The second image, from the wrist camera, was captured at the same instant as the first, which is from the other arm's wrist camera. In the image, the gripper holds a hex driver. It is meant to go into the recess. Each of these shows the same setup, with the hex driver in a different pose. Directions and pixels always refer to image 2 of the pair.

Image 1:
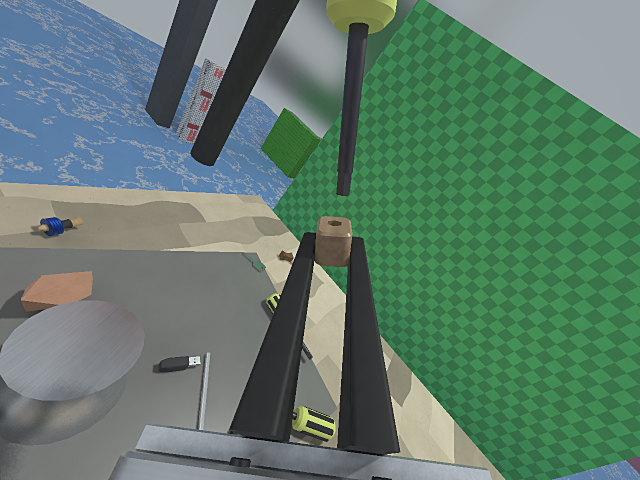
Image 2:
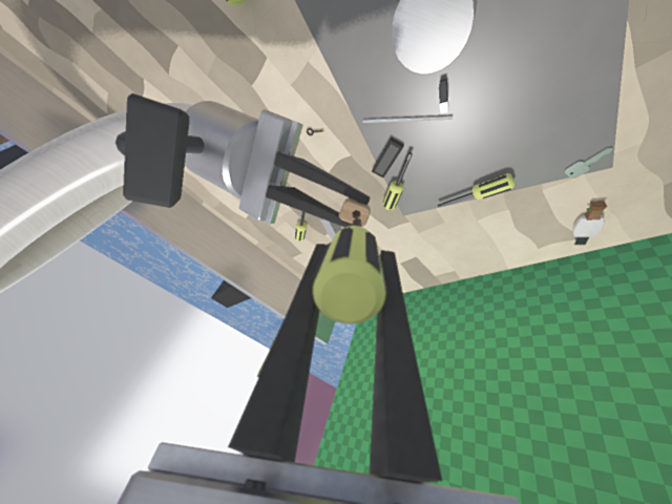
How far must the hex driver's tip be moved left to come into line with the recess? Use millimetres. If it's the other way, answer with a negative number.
1

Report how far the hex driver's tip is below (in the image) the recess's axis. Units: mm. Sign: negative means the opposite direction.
3

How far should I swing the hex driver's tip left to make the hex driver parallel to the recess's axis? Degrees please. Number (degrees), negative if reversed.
0

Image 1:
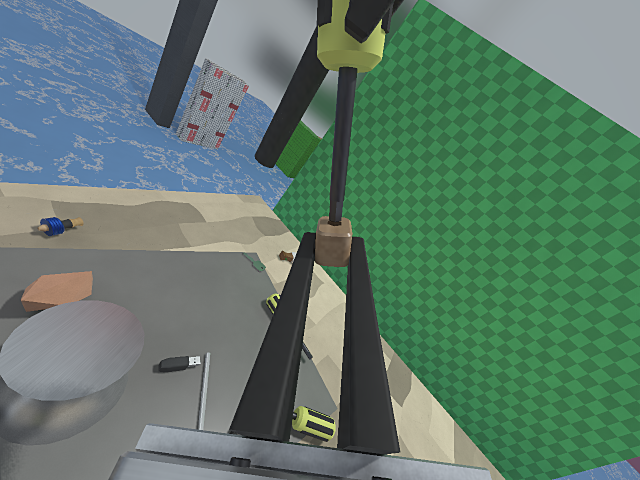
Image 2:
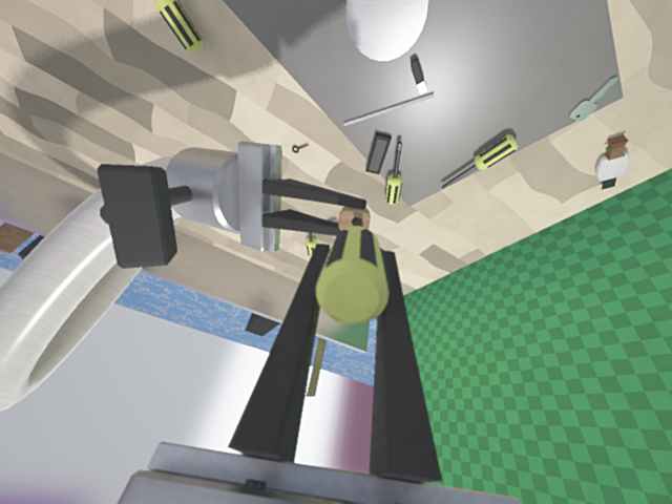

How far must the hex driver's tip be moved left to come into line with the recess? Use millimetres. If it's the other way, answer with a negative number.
2

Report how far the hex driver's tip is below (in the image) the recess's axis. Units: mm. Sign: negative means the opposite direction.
0

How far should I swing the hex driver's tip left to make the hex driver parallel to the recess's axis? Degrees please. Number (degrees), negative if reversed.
1

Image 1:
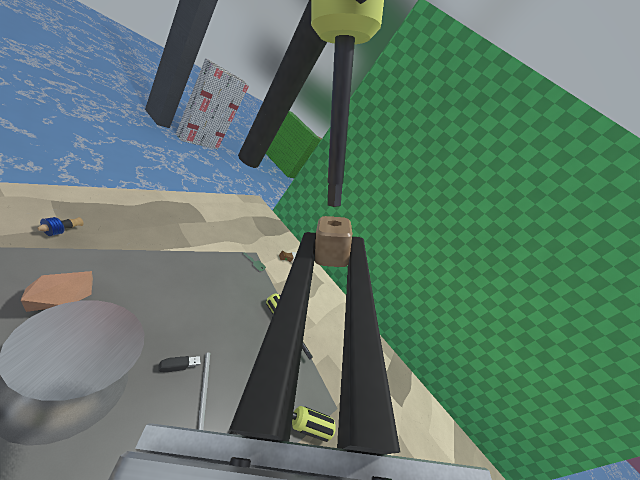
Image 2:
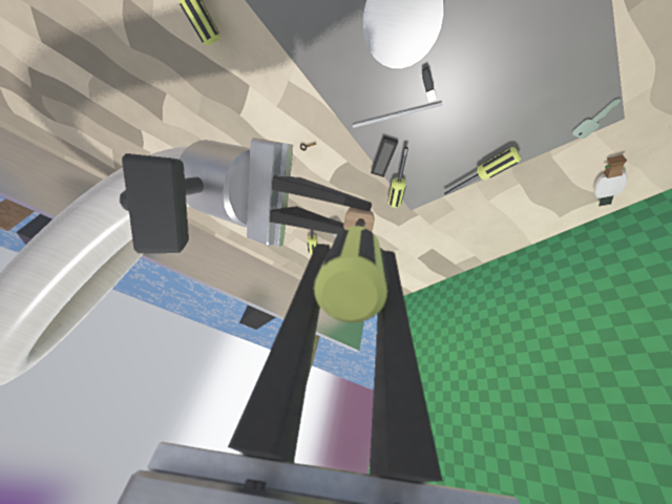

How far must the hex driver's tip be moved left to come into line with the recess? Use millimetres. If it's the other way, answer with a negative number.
0

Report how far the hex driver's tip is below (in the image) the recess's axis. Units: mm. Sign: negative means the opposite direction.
-1

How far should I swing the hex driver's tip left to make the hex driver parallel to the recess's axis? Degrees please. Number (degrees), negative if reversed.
1
